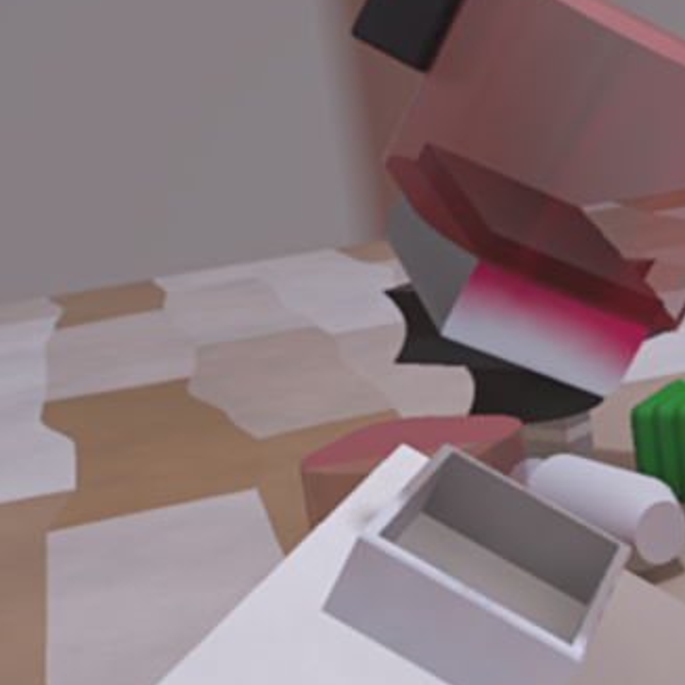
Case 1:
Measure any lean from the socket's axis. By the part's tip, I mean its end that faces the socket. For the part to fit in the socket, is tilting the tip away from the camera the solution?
Yes
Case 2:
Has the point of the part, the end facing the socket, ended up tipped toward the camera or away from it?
Toward the camera
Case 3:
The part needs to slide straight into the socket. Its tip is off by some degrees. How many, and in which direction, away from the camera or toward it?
2 degrees, toward the camera.
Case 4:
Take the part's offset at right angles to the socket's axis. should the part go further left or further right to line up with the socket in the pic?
further right
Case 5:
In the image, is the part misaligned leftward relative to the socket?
Yes
